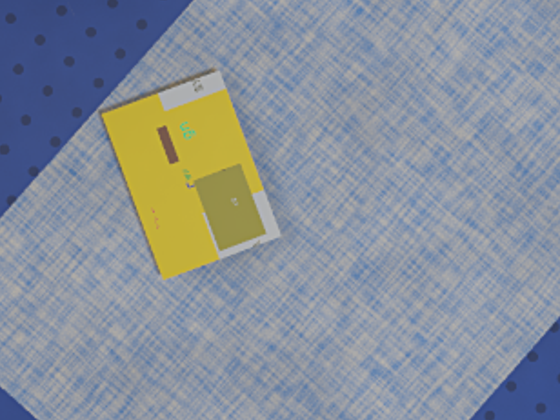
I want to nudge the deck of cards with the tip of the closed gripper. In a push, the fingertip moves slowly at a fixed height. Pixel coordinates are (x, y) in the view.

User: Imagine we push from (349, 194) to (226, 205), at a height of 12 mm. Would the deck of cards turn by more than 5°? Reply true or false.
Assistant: true

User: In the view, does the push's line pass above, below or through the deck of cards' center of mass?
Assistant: Below it

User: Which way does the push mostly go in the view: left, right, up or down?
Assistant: left
